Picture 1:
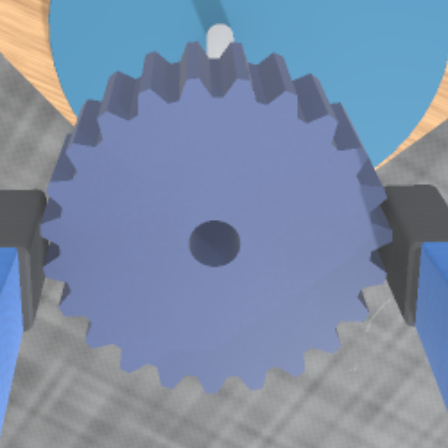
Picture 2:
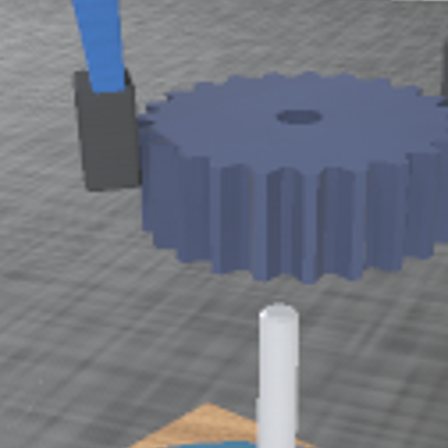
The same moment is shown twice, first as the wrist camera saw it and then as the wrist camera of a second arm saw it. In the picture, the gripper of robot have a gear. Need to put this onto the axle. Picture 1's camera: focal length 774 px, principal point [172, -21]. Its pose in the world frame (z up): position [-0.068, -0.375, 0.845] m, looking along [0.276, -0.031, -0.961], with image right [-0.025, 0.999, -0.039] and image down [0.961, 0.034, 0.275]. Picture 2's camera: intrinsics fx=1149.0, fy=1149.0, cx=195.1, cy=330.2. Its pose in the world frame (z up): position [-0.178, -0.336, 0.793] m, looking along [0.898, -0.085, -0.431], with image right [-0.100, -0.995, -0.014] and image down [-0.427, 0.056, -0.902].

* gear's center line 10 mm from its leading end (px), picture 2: [298, 158]
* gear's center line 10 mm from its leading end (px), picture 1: [213, 218]
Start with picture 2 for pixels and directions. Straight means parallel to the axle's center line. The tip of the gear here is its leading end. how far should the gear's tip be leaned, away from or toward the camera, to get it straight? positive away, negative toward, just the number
-3°
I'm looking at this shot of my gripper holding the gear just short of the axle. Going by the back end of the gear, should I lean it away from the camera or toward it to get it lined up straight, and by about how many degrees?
Away from the camera, 3°
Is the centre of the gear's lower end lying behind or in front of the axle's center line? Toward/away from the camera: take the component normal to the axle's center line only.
behind
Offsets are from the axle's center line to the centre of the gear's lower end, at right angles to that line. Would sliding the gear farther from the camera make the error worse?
Yes
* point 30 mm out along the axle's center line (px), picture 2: [282, 143]
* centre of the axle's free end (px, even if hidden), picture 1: [225, 137]
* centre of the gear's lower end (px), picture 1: [211, 187]
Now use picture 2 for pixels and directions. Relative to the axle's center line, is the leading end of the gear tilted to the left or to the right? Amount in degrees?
0°
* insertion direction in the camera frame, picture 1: [0.04, -0.28, 0.96]
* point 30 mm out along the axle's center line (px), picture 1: [231, 228]
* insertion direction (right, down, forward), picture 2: [0.01, 0.90, 0.43]
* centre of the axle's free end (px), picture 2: [279, 310]
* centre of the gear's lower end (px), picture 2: [297, 214]
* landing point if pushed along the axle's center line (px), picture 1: [210, 139]
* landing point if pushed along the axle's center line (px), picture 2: [295, 308]
